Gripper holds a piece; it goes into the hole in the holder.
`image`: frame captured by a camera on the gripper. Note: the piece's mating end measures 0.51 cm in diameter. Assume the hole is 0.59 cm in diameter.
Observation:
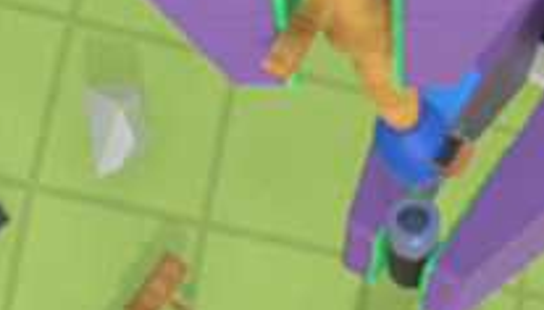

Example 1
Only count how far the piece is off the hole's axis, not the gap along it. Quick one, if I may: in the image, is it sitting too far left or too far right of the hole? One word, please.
right
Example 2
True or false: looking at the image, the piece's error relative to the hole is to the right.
True
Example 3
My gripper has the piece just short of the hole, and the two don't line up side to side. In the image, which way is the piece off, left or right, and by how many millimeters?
Right, 2.3 mm
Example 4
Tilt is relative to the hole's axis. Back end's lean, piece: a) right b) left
b
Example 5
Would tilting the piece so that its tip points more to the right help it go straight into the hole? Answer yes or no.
no
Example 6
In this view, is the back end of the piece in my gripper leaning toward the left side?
Yes
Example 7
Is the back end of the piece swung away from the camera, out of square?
No
